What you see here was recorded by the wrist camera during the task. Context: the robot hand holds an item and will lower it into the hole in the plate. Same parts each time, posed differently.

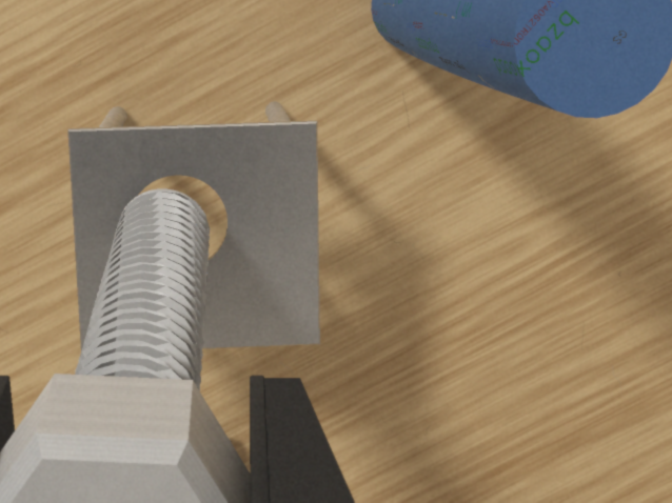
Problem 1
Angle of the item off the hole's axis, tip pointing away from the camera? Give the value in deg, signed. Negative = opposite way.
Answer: -10

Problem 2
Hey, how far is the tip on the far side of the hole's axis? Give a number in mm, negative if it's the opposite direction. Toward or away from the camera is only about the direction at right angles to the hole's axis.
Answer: 0.5

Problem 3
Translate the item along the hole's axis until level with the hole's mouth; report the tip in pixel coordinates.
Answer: (164, 223)

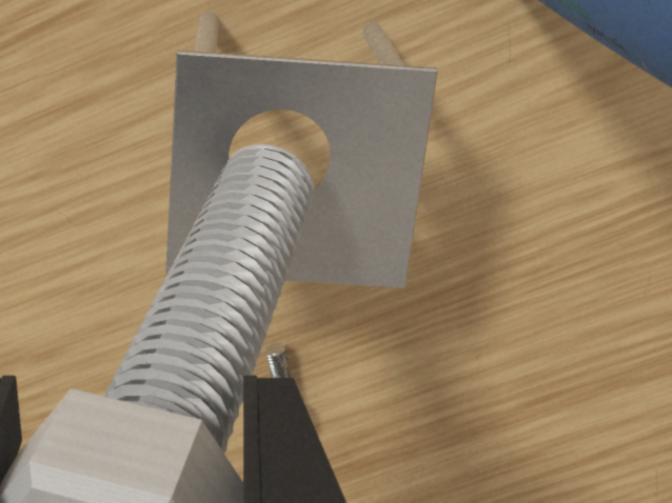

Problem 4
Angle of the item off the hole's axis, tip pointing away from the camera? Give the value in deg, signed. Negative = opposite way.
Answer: -10

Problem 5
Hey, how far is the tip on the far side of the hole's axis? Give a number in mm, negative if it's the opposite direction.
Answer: 2.8

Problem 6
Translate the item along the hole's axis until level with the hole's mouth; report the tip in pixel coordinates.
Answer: (267, 171)

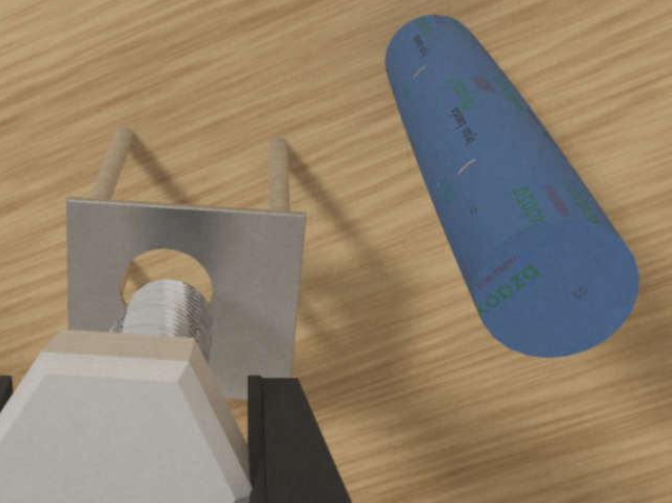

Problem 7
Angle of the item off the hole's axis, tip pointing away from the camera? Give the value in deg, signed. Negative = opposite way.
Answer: 21

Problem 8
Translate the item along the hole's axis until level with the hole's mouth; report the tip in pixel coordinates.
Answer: (174, 290)

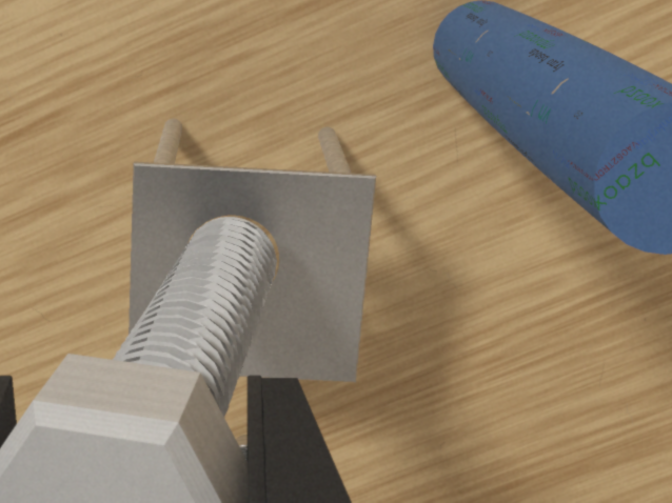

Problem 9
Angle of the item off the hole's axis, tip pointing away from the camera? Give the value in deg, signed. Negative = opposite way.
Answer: 1

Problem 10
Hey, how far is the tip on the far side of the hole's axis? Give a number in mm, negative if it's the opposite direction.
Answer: -4.5

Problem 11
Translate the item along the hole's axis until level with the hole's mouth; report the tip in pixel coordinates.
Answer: (232, 241)

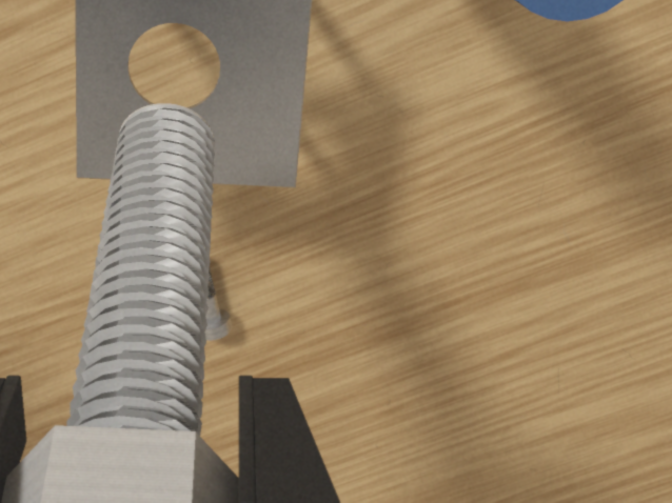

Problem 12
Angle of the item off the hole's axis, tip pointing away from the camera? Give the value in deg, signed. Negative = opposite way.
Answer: -18

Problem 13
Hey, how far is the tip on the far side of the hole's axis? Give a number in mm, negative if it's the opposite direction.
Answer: 4.8

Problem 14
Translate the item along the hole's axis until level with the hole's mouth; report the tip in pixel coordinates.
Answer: (174, 87)
